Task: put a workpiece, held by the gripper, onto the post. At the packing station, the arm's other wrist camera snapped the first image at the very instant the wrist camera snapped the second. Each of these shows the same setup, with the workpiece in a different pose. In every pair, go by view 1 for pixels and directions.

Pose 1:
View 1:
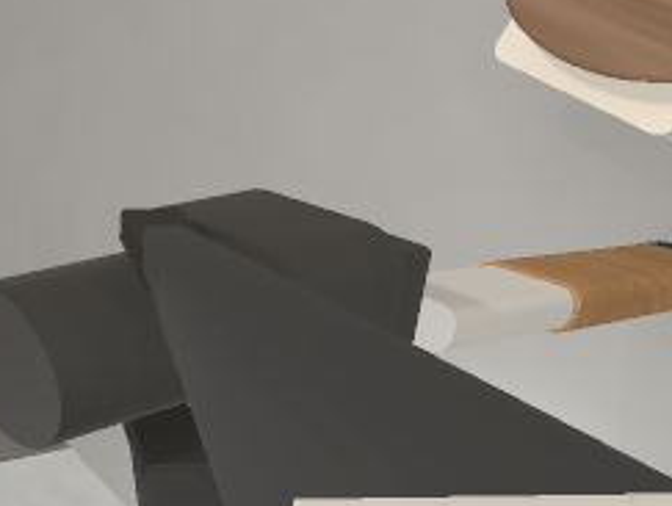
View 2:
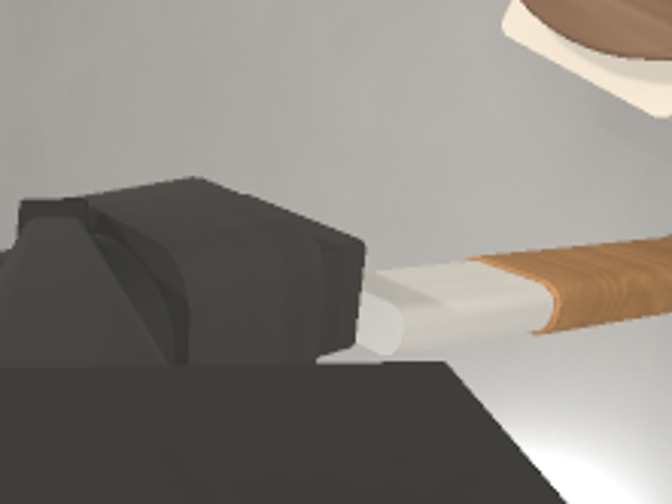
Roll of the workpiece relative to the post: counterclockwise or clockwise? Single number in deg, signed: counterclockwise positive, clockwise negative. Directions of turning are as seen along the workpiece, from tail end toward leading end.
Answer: -1

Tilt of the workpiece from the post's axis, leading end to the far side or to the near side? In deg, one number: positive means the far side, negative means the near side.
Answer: -3
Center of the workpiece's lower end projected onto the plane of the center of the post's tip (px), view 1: [381, 267]

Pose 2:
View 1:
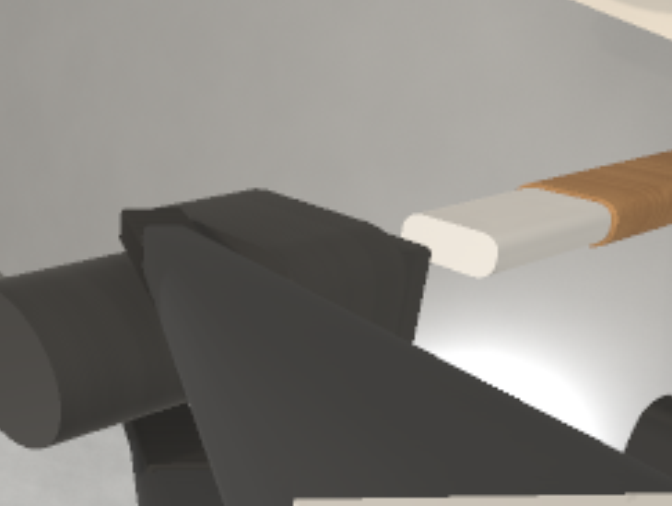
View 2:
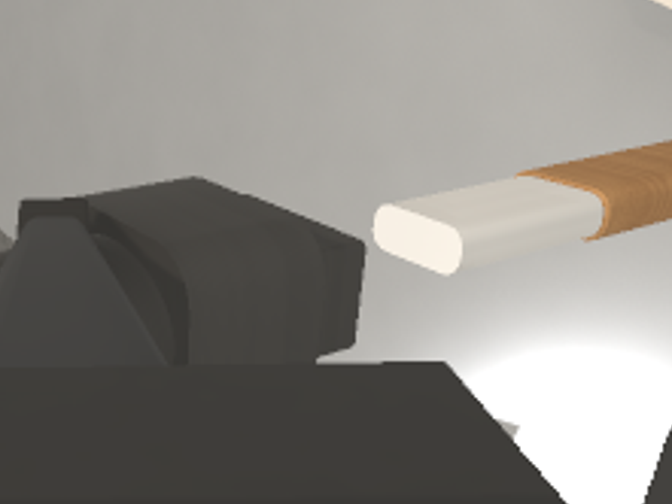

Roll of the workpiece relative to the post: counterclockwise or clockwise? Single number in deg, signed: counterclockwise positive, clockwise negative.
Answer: 0

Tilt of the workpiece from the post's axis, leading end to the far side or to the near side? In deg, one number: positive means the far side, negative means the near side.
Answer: 0
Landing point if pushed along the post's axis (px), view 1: [446, 244]

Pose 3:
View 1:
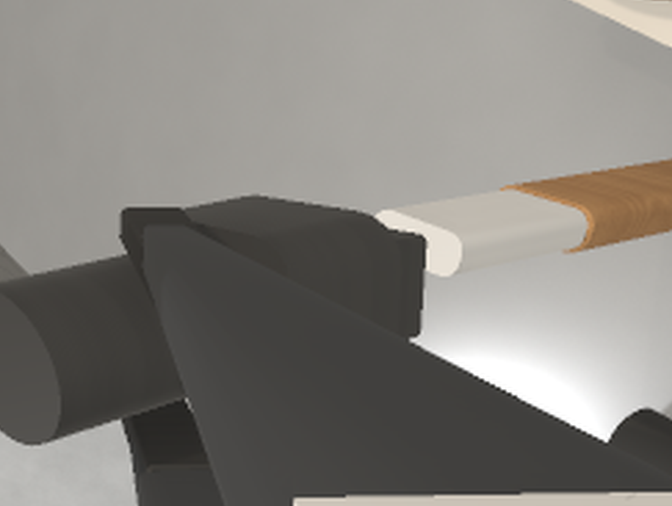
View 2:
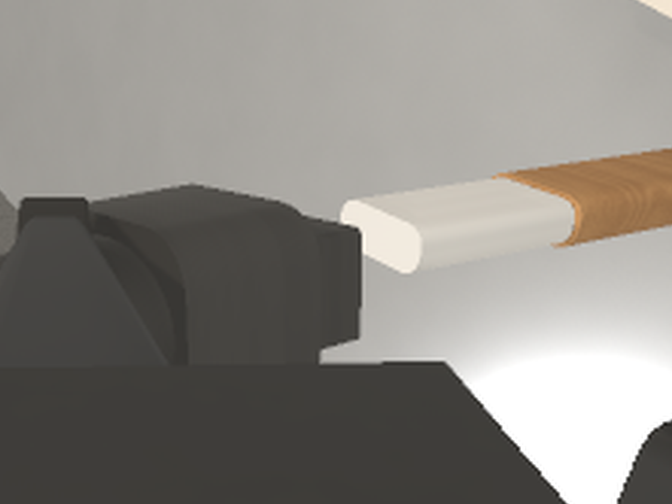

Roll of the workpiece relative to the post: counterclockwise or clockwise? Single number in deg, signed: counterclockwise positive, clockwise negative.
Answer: +10

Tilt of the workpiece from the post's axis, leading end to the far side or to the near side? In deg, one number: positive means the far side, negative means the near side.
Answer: +2
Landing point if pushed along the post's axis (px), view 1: [428, 254]
